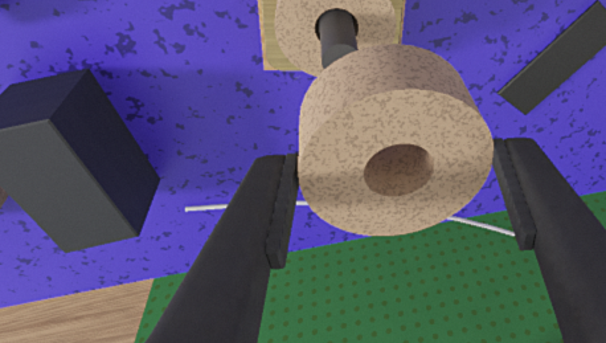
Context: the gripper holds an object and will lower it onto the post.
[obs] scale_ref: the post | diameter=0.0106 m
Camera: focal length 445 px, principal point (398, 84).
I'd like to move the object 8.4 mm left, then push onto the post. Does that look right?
Yes. It's already straight, so go ahead.
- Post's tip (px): (340, 61)
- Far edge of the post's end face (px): (344, 77)
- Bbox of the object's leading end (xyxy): [300, 43, 468, 179]
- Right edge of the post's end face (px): (359, 57)
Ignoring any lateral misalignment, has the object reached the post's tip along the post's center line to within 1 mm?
No
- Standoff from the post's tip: 29.4 mm
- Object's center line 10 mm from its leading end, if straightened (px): (393, 148)
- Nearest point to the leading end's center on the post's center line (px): (349, 128)
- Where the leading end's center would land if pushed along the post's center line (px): (370, 53)
